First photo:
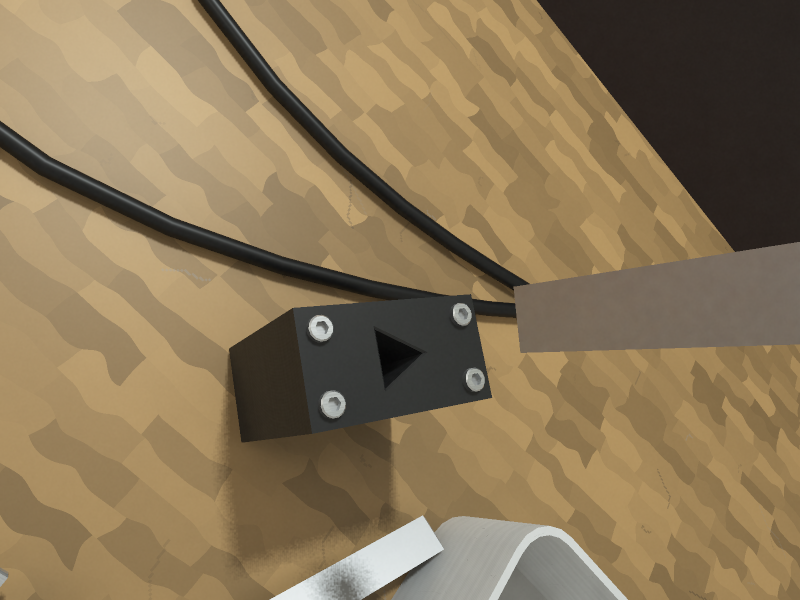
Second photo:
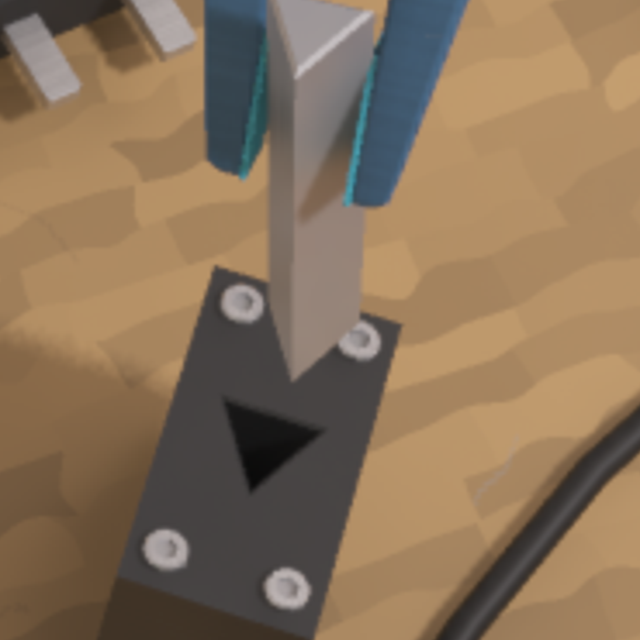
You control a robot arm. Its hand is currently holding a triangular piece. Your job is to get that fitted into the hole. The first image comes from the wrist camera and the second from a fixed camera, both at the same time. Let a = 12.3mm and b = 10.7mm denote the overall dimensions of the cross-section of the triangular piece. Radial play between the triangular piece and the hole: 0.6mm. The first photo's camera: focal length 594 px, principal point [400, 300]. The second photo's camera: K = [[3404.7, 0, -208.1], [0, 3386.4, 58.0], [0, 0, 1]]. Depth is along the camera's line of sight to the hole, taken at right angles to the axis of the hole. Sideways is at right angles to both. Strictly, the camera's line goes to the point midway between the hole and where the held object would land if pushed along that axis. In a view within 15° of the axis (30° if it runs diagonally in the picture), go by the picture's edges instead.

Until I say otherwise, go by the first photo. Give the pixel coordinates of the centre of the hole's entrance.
[395, 356]
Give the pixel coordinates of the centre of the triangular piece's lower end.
[527, 318]
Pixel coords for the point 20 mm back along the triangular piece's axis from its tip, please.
[619, 310]
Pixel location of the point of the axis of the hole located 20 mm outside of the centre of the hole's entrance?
[441, 342]
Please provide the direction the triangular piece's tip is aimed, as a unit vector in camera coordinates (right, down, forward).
[-0.57, 0.10, 0.82]
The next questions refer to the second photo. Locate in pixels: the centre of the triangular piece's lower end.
[306, 336]
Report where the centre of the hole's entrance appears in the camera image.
[265, 439]
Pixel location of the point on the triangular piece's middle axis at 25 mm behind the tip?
[308, 250]
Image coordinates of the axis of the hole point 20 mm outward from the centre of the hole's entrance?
[287, 380]
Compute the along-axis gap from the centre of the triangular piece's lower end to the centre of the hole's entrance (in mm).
42.6
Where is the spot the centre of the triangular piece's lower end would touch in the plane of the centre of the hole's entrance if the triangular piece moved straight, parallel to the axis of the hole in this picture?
[257, 467]
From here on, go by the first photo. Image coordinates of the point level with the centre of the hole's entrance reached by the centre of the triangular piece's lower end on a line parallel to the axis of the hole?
[411, 354]
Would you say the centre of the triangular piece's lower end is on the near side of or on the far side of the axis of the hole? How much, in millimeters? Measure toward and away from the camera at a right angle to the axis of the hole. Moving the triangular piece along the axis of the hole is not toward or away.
4.5 mm to the far side
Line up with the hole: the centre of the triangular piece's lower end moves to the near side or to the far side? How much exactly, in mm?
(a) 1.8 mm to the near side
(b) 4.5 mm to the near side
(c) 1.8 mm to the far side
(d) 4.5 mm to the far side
b
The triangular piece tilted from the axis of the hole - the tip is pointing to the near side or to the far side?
near side
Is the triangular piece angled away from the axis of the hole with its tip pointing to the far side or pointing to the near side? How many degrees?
1.8° to the near side
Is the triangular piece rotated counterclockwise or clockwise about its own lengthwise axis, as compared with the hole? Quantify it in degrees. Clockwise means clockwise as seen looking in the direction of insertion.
0.6° clockwise
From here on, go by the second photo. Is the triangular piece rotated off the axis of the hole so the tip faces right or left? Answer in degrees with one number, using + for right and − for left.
8.1
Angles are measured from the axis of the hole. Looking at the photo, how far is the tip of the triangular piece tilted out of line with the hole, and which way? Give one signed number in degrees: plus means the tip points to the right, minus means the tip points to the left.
8.1°
